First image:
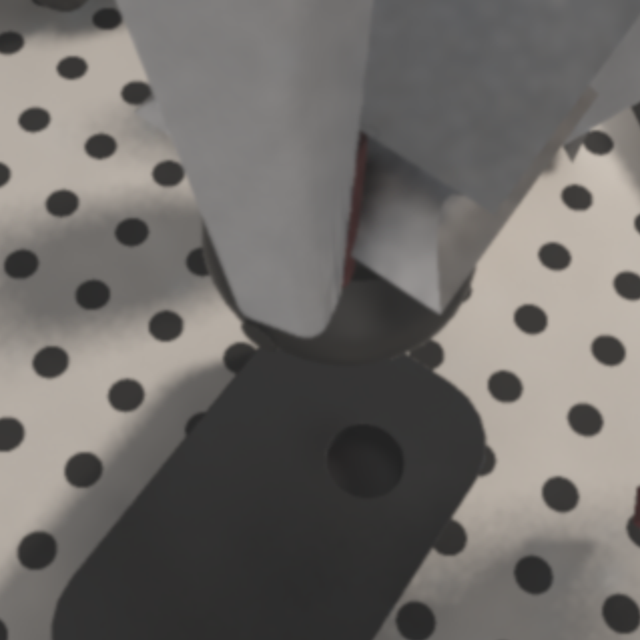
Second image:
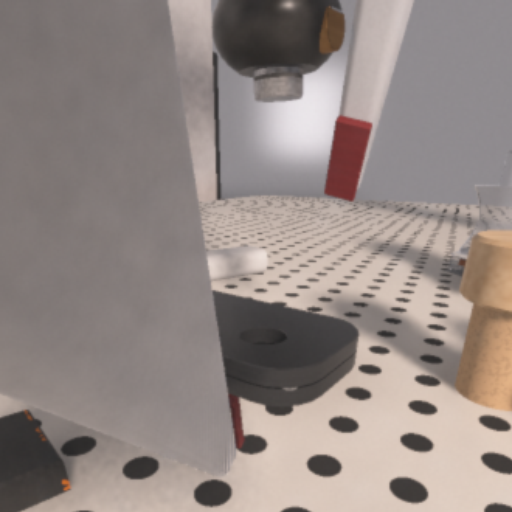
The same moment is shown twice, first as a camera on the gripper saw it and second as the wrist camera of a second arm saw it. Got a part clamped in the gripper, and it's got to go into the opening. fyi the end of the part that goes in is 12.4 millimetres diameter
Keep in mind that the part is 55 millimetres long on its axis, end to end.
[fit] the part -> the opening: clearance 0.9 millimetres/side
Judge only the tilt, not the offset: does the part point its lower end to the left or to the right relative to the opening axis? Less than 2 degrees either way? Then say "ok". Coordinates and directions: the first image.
Left

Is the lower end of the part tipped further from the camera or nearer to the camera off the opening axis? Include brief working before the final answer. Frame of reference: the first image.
If it were straight, the part would be seen about 29° from end-on
It's seen about 26° from end-on
Its tail end leans 29 - 26 = 3° nearer to the camera, so its lower end points further from the camera
Answer: Further

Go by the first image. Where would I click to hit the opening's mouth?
[364, 459]

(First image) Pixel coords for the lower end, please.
[327, 285]

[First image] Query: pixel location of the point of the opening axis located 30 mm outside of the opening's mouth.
[386, 396]

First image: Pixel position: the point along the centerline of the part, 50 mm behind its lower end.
[395, 11]

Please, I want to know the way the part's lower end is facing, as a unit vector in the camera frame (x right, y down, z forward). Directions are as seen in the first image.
[-0.08, 0.38, 0.92]

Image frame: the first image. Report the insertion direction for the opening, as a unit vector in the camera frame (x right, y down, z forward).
[-0.05, 0.44, 0.90]

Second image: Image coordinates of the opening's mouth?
[263, 335]

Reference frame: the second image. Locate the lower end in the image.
[278, 99]

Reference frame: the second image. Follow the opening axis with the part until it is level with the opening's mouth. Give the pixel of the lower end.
[271, 322]

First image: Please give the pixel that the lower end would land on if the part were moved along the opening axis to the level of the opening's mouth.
[302, 445]

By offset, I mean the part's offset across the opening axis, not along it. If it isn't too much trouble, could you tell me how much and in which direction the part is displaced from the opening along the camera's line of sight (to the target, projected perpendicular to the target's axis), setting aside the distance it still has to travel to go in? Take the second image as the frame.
11.4 mm away from the camera
